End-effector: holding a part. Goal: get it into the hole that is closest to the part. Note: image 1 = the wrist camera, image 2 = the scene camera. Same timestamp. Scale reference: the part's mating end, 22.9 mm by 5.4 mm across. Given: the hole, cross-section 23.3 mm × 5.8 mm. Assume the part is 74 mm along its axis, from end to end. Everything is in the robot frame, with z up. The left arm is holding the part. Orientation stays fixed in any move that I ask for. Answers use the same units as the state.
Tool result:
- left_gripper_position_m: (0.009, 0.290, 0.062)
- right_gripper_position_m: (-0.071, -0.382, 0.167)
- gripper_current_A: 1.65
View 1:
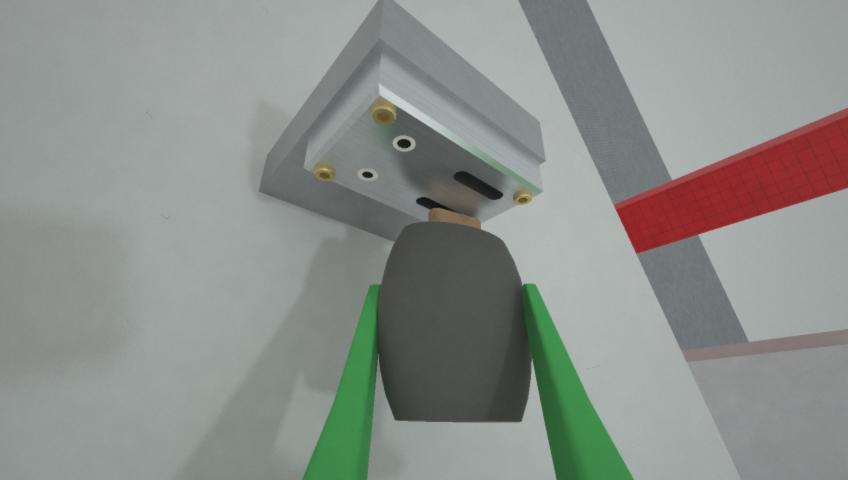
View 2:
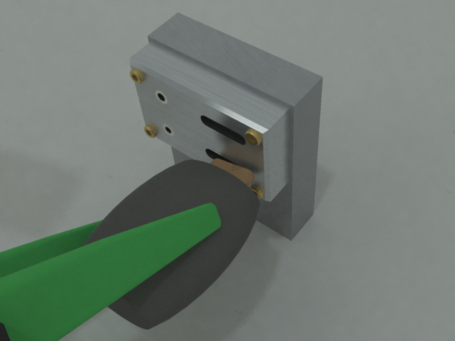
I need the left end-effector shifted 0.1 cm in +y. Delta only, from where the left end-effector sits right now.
(0.000, 0.001, 0.000)
